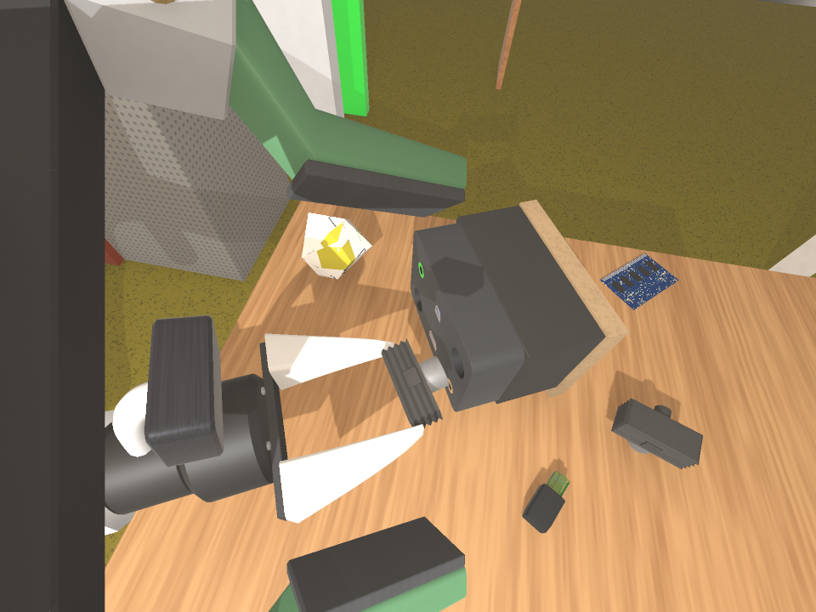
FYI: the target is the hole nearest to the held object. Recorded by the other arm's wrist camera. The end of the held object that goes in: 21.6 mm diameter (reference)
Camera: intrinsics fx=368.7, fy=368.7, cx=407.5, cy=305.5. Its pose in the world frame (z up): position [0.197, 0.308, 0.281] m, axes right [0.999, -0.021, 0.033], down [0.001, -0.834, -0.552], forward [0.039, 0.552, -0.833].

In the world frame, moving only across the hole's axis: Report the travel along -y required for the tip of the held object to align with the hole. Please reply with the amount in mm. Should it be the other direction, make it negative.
-0.7
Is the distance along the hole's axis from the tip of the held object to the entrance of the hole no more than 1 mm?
no
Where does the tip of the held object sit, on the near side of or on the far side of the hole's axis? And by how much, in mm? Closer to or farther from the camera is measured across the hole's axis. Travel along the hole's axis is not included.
Hard to tell from this view: somewhere between 5.0 mm to the near side and 6.0 mm to the far side. I'd look again from closer, or from another side.
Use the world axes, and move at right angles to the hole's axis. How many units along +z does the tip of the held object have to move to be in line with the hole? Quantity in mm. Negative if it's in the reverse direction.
4.0
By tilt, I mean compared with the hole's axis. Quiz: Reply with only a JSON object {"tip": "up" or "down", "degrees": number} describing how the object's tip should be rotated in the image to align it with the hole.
{"tip": "down", "degrees": 9.7}
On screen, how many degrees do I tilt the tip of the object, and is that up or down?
9.7°, down
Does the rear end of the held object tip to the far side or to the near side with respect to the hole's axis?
far side
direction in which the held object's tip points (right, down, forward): [0.91, -0.40, 0.07]
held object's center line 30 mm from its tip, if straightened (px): (400, 381)
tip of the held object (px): (442, 370)
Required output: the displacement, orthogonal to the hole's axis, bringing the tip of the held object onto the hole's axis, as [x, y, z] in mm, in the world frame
[-0.2, 0.7, 4.0]
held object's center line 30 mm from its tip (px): (402, 388)
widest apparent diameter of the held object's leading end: 31 px
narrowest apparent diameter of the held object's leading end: 3 px
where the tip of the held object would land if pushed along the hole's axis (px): (457, 366)
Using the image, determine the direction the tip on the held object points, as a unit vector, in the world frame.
[0.91, 0.35, 0.19]
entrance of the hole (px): (457, 363)
